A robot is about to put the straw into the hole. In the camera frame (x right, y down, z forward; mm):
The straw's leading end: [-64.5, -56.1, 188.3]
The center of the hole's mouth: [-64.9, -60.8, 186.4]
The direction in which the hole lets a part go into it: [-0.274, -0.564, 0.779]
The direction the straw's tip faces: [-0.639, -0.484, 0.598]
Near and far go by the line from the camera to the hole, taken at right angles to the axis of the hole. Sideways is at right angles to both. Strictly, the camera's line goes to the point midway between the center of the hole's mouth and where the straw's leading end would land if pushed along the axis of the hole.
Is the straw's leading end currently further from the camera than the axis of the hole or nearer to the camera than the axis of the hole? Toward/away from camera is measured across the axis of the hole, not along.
further
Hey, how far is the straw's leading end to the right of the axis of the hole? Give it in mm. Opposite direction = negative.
0.9
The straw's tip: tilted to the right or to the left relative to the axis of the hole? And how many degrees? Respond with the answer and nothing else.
left, 24°
